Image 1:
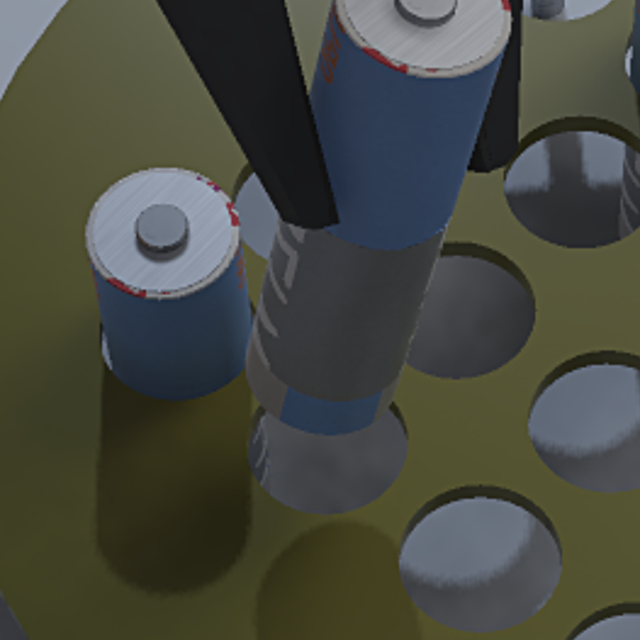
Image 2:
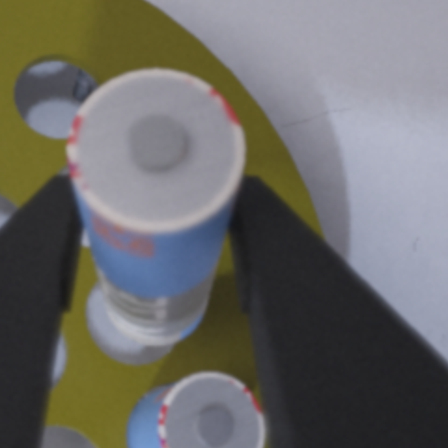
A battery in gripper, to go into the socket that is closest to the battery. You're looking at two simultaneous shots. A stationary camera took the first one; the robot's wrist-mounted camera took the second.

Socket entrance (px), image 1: (327, 442)
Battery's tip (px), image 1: (320, 372)
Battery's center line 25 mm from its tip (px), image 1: (357, 244)
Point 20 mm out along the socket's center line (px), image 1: (319, 361)
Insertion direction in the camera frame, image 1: [0.01, 0.41, 0.91]
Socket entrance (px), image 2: (135, 314)
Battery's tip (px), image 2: (155, 294)
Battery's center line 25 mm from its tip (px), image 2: (155, 255)
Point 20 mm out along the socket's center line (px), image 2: (159, 291)
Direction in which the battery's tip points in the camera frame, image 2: [0.00, 0.34, 0.94]
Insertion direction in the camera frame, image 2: [-0.23, 0.32, 0.92]
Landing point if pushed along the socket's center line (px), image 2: (135, 313)
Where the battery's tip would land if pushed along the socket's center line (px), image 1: (327, 442)
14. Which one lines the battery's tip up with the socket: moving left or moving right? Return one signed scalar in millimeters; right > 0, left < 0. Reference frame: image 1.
0.0
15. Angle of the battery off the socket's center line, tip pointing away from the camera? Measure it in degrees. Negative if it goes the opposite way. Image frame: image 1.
-4.8
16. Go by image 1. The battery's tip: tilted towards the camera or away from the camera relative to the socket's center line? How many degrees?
4.8° towards
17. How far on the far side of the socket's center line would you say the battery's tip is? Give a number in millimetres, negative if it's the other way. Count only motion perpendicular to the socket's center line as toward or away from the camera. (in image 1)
0.0
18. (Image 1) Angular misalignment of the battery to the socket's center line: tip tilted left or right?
Left
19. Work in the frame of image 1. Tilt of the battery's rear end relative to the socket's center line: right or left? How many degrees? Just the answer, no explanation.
12.2° right
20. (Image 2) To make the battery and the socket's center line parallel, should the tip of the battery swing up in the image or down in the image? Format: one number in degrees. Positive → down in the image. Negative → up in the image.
-0.7
